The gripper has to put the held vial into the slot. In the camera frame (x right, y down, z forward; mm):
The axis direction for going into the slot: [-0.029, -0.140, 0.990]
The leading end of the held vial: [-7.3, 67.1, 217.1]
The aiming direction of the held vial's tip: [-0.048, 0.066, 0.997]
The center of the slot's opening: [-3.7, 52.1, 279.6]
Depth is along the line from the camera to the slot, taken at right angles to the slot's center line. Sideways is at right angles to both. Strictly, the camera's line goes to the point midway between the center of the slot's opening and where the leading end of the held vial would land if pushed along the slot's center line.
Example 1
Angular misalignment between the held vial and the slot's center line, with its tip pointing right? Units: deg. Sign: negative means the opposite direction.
-1
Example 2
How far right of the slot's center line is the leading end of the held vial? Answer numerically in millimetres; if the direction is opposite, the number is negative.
-5
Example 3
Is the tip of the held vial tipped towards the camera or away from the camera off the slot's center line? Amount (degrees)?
12 degrees away
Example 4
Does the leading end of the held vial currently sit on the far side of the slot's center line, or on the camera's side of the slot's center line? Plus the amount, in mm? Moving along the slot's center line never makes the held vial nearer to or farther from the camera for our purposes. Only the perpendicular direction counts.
6 mm to the far side
